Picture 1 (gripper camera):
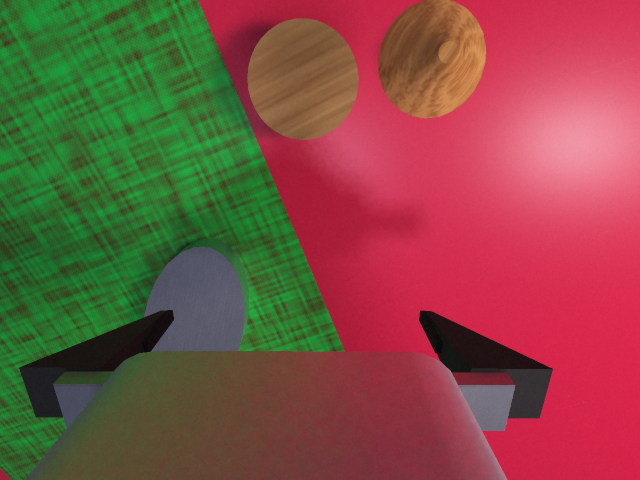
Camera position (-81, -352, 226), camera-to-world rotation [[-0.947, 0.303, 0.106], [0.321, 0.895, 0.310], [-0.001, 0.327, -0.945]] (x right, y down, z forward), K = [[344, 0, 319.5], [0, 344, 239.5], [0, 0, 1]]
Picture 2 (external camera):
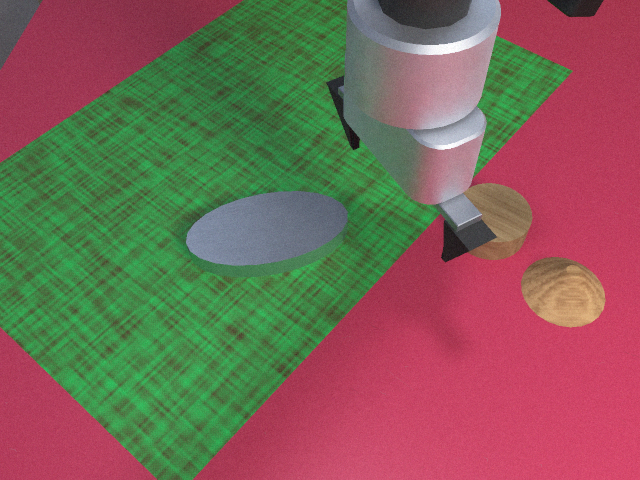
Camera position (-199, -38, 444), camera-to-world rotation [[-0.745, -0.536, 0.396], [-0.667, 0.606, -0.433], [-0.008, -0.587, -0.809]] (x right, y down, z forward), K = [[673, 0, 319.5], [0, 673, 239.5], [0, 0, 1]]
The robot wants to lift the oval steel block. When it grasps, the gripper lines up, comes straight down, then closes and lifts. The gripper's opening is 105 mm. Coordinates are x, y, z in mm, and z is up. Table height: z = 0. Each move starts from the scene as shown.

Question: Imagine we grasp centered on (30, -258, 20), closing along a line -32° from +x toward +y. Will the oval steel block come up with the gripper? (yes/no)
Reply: no

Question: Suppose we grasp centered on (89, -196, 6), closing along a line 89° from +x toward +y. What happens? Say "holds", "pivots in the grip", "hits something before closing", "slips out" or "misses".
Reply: hits something before closing

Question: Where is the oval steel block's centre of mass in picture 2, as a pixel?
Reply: (268, 233)

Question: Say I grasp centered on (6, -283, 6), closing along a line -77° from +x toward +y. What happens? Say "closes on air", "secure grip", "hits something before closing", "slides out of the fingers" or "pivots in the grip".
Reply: slides out of the fingers

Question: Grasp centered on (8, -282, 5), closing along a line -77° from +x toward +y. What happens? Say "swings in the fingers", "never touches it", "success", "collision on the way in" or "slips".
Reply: slips

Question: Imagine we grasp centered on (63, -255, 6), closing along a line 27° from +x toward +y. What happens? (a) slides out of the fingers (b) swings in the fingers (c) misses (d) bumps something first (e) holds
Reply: d

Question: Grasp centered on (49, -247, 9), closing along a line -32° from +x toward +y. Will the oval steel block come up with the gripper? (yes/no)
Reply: yes

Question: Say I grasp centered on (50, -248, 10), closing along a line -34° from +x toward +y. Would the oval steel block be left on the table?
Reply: No

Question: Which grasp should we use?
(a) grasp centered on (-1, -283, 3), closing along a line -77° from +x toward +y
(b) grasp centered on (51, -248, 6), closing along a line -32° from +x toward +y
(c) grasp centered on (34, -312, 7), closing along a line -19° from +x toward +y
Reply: (b)
